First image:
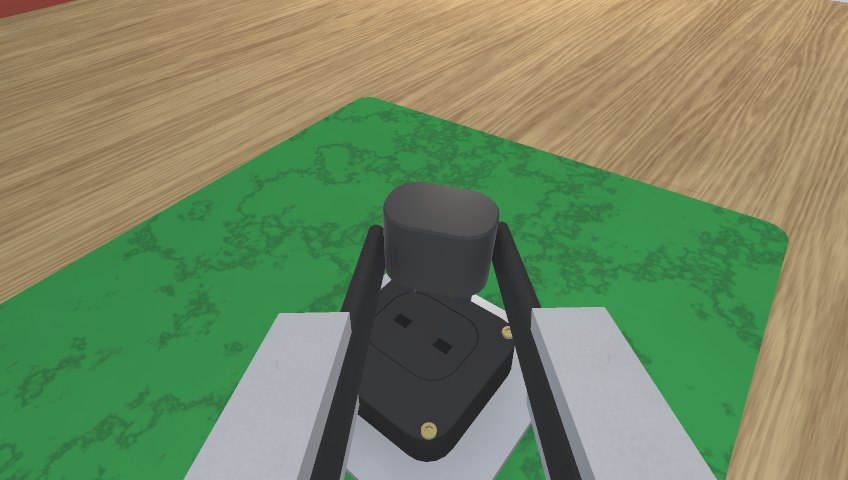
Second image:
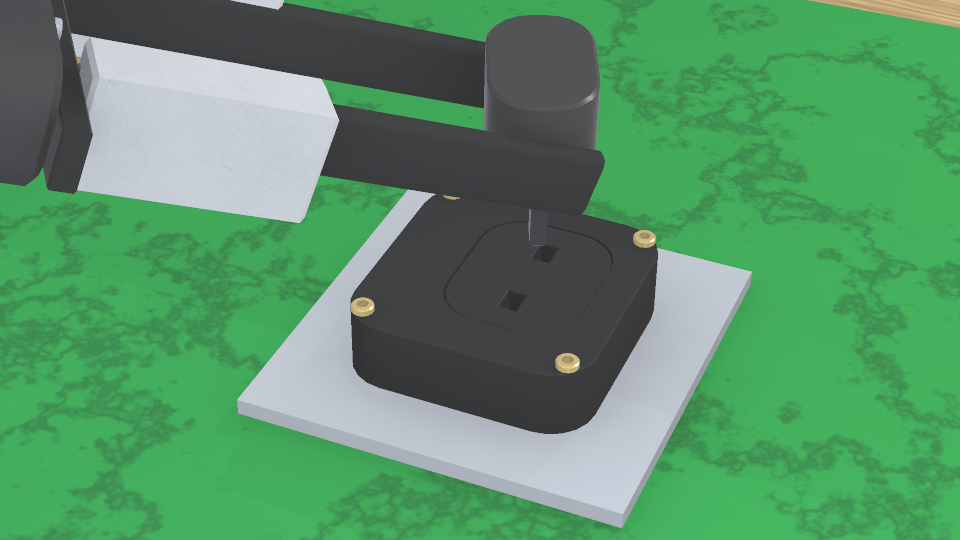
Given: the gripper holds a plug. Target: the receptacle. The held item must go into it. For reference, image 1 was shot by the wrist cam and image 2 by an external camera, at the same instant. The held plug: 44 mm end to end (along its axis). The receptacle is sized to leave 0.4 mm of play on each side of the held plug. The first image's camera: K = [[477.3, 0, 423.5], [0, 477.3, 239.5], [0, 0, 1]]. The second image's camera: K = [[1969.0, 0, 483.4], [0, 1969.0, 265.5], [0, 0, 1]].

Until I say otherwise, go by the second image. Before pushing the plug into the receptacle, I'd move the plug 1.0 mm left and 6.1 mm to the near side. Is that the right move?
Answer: Not yet. That move goes the wrong way. Swing the plug's tail end 4° to the far side, pivoting on its tip. Twist it 24° clockwise, as seen from its tail end. Move the plug 1.0 mm left and 6.1 mm to the far side. Then push it straight in.

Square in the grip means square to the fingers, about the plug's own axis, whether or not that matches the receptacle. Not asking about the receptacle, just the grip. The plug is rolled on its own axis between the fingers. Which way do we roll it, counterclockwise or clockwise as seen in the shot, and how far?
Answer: Counterclockwise, 14°

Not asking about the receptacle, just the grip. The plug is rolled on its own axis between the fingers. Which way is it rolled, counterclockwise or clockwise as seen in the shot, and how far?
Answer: Clockwise, 14°

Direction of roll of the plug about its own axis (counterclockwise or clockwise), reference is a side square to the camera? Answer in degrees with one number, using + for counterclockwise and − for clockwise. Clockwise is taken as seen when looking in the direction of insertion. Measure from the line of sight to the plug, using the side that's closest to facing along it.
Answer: 4

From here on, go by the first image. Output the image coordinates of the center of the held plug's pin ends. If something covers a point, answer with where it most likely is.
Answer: (435, 295)

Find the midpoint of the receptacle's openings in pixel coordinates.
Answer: (422, 332)

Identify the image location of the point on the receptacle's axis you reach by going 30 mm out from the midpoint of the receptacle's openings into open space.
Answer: (418, 285)

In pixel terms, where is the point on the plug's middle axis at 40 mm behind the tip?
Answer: (440, 217)

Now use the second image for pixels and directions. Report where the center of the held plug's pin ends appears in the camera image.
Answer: (535, 209)

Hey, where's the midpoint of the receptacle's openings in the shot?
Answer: (529, 275)

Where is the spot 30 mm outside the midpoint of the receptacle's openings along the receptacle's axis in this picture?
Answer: (531, 177)

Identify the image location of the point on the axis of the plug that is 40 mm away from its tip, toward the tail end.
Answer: (541, 74)

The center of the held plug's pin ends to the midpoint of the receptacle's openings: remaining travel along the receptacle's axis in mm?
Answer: 24.9 mm

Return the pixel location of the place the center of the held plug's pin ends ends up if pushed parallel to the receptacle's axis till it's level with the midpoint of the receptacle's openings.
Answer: (532, 290)

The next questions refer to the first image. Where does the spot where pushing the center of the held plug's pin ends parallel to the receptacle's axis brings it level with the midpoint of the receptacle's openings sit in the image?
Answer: (436, 333)

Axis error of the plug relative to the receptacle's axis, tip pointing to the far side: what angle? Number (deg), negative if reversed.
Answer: 1
